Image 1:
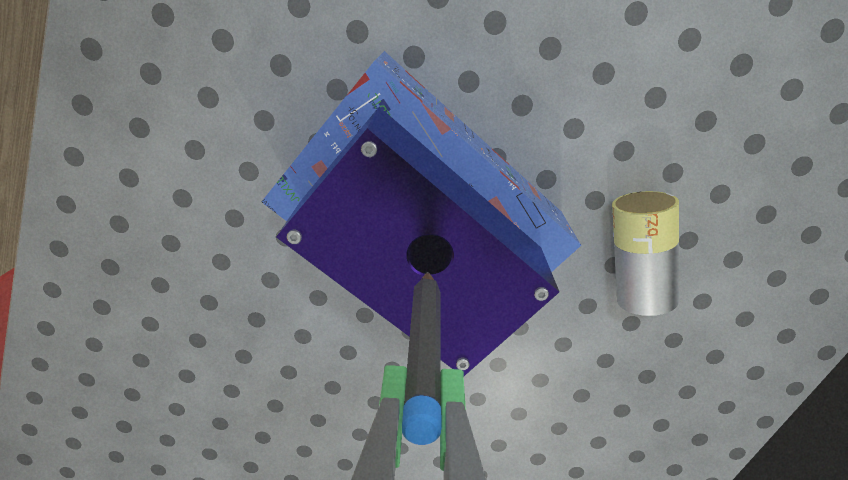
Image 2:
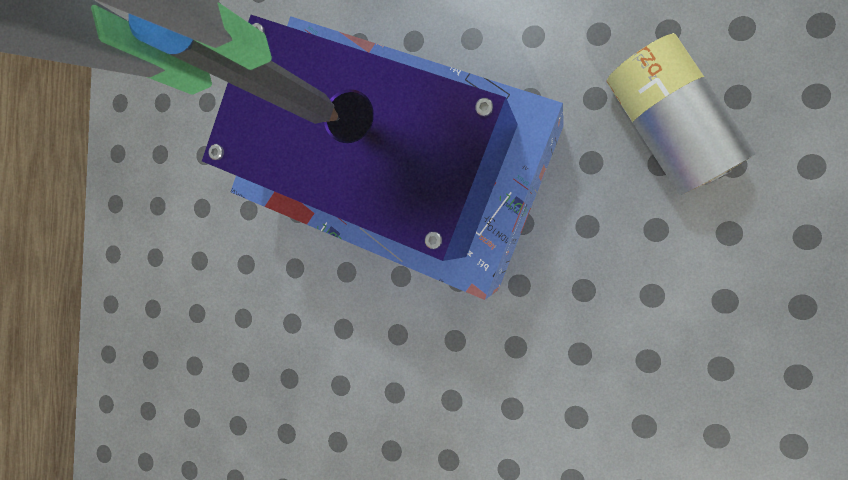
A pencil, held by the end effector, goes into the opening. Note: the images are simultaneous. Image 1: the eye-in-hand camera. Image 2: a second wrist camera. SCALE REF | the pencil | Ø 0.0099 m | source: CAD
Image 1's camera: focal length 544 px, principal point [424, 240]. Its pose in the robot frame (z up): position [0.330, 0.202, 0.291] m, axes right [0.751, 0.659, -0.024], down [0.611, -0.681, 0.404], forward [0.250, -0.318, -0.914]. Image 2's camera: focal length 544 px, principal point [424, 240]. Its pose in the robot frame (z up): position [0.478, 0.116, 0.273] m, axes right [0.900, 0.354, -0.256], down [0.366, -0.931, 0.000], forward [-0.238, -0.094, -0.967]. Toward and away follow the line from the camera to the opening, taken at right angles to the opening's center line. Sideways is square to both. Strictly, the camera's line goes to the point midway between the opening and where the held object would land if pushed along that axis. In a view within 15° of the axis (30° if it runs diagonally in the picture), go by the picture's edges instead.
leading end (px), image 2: [338, 118]

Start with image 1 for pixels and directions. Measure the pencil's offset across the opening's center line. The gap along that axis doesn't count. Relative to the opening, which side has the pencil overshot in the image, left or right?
Left

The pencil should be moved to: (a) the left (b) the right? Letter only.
b
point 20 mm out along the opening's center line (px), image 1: [429, 278]
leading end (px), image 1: [427, 272]
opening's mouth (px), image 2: [348, 116]
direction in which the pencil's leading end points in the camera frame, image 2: [0.26, 0.01, 0.97]

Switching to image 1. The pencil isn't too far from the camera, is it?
Yes, it is.

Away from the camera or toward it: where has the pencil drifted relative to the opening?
Away from it
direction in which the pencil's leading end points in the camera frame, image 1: [0.02, -0.39, 0.92]

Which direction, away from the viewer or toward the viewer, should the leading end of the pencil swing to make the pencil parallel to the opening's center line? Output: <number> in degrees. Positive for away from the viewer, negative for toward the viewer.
-1
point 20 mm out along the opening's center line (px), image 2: [324, 102]
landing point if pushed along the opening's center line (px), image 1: [428, 262]
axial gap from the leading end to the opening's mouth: 10 mm
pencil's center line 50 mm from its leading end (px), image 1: [424, 345]
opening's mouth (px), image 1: [430, 255]
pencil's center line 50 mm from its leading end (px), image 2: [256, 74]
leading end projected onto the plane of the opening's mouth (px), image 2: [348, 124]

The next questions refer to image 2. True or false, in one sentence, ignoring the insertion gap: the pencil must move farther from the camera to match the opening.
True, it must move farther from the camera.

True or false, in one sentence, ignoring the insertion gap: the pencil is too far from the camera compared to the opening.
False, it is not too far from the camera.

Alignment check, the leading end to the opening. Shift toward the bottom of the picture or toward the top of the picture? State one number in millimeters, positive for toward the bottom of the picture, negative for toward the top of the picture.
-2
